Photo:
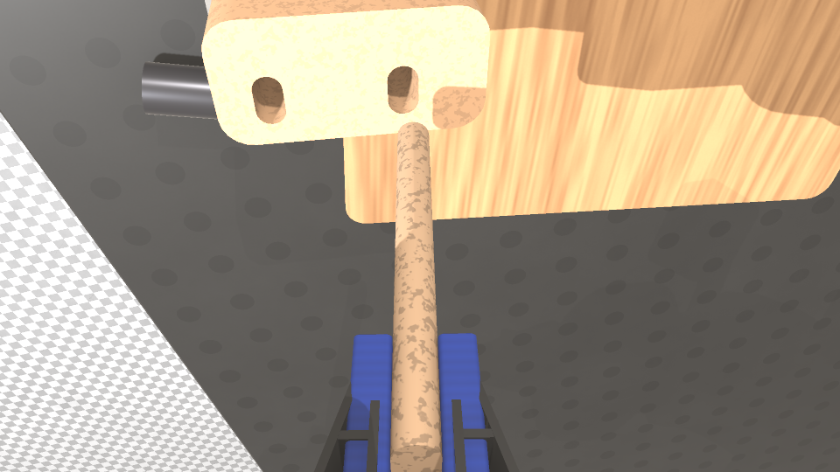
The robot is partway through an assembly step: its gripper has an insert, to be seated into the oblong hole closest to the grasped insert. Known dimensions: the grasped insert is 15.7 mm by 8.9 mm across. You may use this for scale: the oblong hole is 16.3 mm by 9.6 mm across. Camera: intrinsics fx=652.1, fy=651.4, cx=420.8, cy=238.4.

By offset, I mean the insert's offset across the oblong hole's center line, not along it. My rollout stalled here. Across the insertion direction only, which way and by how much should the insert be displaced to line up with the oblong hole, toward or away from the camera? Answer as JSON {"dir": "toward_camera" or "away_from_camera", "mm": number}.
{"dir": "toward_camera", "mm": 5.6}

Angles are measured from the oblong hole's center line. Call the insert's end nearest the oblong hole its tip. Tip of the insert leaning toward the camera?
No

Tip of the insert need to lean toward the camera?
Yes

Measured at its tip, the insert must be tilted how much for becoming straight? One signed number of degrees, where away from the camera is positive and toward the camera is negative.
-2°

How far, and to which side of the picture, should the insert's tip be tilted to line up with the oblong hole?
7° to the left

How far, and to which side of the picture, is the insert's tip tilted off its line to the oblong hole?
7° to the right
